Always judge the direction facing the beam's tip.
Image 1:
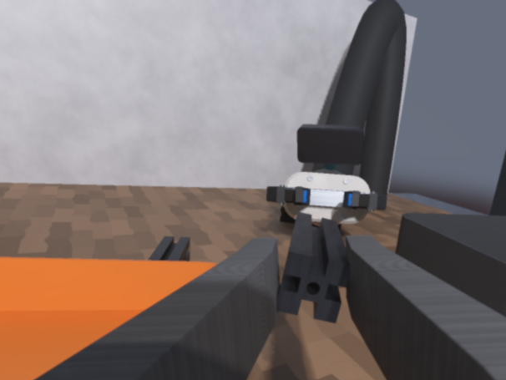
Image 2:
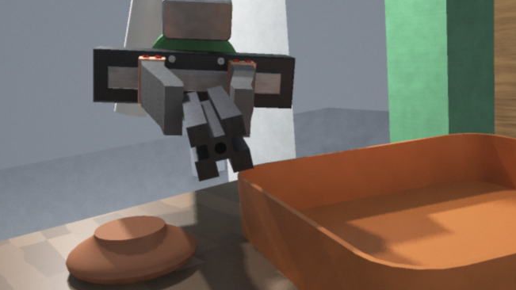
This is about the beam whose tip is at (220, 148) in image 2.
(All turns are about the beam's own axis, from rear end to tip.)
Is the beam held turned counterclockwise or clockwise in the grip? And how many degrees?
15 degrees counterclockwise

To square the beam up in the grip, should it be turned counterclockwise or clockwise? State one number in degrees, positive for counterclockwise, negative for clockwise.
-15

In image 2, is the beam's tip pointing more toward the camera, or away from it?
Toward
